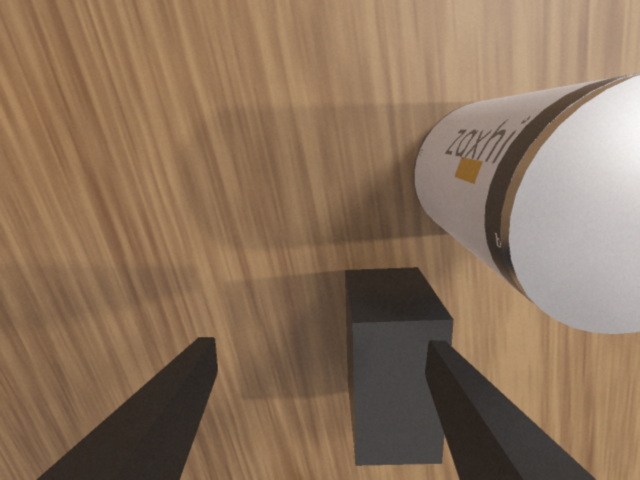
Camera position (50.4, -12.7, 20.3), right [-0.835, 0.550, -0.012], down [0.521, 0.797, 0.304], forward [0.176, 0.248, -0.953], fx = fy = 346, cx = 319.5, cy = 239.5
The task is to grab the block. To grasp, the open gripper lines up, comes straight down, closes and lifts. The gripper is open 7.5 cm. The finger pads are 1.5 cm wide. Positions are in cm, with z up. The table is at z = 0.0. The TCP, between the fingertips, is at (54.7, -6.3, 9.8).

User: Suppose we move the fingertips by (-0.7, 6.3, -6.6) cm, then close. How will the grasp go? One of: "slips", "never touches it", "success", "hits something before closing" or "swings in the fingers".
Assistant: success

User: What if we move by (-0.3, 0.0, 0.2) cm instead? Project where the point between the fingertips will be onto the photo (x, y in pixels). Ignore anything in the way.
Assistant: (328, 355)

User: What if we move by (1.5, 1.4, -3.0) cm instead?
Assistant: (311, 351)

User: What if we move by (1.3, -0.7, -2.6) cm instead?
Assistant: (288, 321)

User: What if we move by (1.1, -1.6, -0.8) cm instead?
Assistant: (273, 324)
